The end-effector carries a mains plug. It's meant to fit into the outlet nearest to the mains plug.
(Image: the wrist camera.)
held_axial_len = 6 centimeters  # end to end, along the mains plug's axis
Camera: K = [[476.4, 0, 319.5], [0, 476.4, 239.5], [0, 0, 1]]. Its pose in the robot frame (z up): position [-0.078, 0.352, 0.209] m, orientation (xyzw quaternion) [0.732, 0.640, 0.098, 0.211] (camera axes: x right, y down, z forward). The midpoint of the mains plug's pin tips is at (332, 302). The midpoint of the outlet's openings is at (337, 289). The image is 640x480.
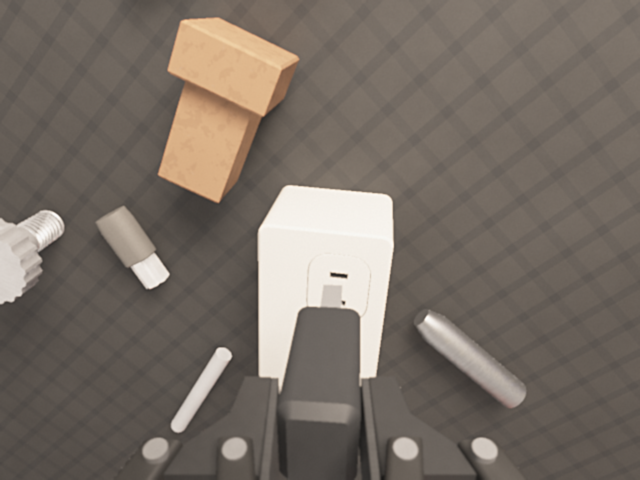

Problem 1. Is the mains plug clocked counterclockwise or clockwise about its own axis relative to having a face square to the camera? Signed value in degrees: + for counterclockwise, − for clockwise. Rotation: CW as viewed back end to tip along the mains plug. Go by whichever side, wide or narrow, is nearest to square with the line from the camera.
4

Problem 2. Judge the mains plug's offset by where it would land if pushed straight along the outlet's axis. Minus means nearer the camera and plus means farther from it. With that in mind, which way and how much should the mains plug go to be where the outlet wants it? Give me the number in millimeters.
+14.1 mm

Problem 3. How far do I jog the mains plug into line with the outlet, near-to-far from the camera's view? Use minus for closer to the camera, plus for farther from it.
+14.1 mm

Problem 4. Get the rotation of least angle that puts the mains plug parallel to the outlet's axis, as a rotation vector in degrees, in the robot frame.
[3, 0, 0]

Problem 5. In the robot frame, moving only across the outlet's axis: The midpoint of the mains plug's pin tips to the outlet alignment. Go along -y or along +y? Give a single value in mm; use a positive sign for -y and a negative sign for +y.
3.2

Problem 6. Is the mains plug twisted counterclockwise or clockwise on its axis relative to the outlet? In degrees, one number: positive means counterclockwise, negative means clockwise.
3

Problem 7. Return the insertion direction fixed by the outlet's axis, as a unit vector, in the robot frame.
[0.00, 0.00, -1.00]

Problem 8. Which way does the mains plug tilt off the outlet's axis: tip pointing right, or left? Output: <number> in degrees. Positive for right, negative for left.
-3

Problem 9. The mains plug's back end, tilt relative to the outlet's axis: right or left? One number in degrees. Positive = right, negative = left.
3

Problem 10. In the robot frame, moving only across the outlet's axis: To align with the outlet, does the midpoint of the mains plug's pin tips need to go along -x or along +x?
+x
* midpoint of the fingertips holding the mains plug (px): (319, 405)
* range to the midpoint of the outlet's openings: 19.4 cm
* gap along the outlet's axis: 31.3 mm
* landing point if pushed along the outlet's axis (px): (340, 258)
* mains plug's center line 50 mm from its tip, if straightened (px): (311, 418)
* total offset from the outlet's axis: 14.2 mm
